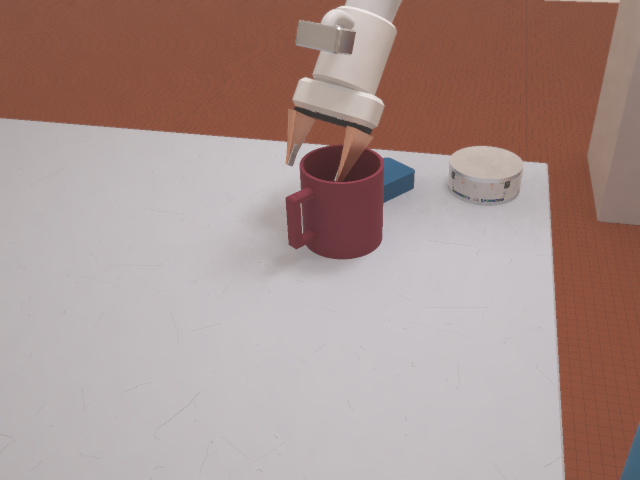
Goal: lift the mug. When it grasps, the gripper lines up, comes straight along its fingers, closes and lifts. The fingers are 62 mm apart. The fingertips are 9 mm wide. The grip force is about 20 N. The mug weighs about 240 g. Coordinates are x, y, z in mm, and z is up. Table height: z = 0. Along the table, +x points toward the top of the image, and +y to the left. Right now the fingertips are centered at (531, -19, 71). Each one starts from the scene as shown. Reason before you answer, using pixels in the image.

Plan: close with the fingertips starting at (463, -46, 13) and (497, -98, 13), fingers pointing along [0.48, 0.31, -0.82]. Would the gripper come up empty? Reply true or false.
Open fingertips: (340, 254) and (388, 235)
Their height above the table: 13 mm
Way in: clear.
The fingers overlap it by 6 mm from their tips.
They only catch its edge, so the first finger pushes it aside.
Answer: true

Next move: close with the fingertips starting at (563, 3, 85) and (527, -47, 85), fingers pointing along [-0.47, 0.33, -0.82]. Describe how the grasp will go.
Open fingertips: (291, 149) and (339, 163)
Their height above the table: 85 mm
Way in: clear.
The fingers overlap it by 9 mm from their tips.
Width at the pads: 6 mm
Once gripped, the pads press on it head-on.
Weight: about 240 g
Center of mass: (338, 209)
The pads can hold that.
Answer: It's held firmly, and lifts cleanly.

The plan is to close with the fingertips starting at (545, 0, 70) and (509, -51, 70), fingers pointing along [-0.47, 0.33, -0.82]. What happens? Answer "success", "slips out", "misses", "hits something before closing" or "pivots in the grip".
Open fingertips: (295, 169) and (343, 184)
Their height above the table: 70 mm
Way in: clear.
The fingers overlap it by 26 mm from their tips.
Width at the pads: 8 mm
Once gripped, the pads press on it about 5° from head-on.
Weight: about 240 g
Center of mass: (338, 209)
The pads can hold that.
Answer: success
